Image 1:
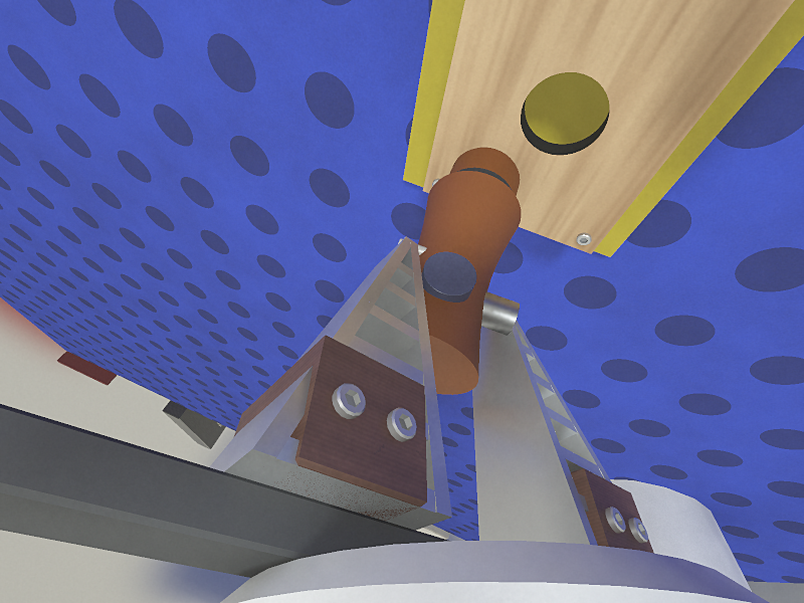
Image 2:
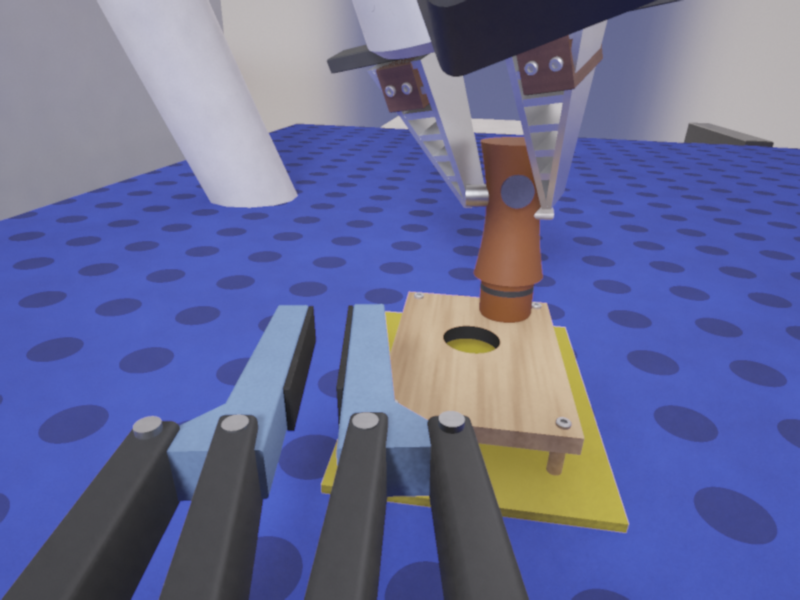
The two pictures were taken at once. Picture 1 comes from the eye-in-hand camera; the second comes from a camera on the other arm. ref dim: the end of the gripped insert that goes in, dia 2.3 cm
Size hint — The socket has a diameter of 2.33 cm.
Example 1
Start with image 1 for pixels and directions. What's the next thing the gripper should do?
Tilt the gripped insert's tail end 2.2 degrees to the left, pivoting on its leading end. Move the gripped insert 15 mm to the right and 26 mm nearer to the camera. Then slide it straight in.
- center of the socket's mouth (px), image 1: [562, 116]
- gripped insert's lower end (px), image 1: [485, 176]
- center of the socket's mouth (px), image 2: [471, 339]
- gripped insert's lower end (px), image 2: [504, 312]
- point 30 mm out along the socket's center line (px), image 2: [478, 270]
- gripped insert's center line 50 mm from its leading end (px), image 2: [513, 201]
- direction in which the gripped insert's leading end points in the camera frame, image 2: [0.01, 0.92, 0.40]
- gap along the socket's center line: 1 mm
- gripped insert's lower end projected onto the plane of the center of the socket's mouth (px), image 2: [504, 313]
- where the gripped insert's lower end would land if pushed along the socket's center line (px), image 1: [485, 175]
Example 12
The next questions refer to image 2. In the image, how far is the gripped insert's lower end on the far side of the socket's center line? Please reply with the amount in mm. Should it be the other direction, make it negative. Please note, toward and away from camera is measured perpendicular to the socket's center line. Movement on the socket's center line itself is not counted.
27
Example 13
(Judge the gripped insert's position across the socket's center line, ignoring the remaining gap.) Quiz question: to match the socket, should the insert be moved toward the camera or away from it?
Toward it
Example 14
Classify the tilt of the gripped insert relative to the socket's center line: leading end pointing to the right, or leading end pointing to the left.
right
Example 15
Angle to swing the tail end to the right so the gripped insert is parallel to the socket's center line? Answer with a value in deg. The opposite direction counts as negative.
2.4
